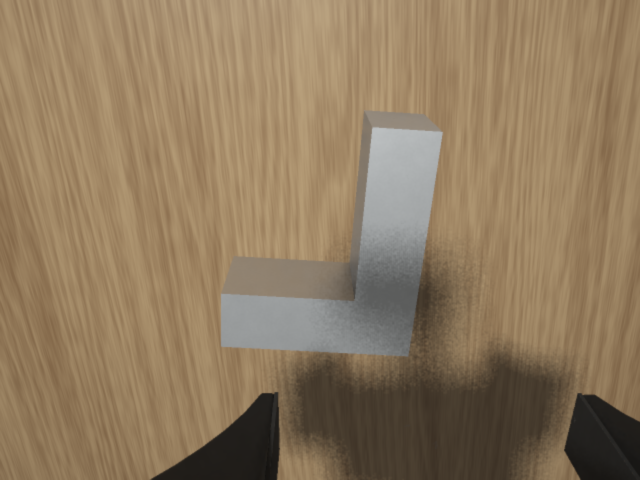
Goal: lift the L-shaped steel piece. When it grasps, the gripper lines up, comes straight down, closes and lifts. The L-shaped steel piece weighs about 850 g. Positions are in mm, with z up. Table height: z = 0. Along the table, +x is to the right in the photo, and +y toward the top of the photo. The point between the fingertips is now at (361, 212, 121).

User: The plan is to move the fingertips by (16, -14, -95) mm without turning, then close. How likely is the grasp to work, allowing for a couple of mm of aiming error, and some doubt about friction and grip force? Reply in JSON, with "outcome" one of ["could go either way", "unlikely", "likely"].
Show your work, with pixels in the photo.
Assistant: Open fingertips: (338, 278) and (499, 279)
Their height above the table: 26 mm
Way in: a finger hits the L-shaped steel piece at (337, 305).
Answer: {"outcome": "unlikely"}

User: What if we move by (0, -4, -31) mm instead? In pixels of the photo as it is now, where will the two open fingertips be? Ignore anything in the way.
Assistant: (286, 353) and (517, 354)

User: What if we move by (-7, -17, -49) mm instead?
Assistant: (268, 353) and (469, 354)

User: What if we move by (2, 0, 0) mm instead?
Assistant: (288, 419) and (580, 420)
